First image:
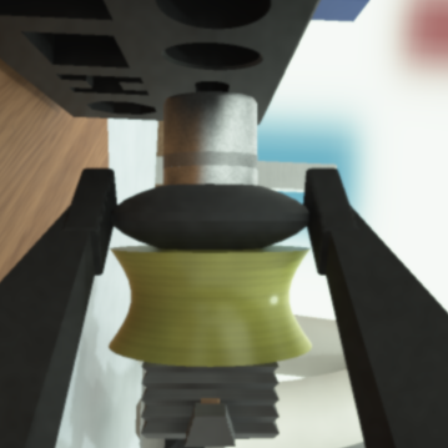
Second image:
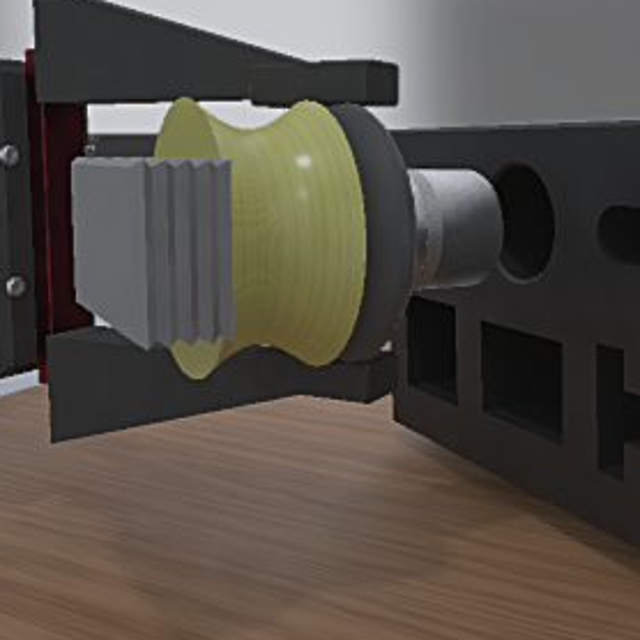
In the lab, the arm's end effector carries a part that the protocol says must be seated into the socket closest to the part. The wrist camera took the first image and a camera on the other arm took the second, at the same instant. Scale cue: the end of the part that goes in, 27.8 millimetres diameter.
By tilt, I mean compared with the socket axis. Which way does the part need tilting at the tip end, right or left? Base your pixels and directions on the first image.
Right
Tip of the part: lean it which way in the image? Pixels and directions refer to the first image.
Right
